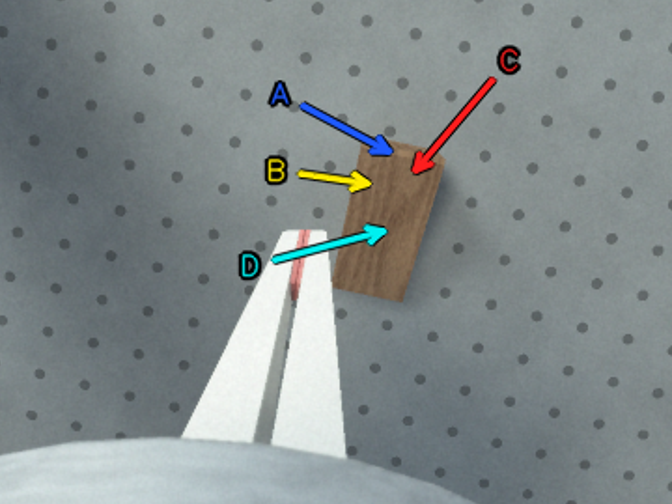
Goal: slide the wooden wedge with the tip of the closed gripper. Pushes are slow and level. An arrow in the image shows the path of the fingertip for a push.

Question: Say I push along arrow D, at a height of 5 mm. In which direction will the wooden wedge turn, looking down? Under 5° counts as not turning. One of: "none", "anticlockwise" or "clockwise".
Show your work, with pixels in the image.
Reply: The push goes from [274, 259] to [383, 231].
In the image, it goes mostly right.
The center of mass is at [388, 203].
The push's line passes below the center of mass.
Pushing right, below the center of mass, turns it counterclockwise.
Answer: anticlockwise
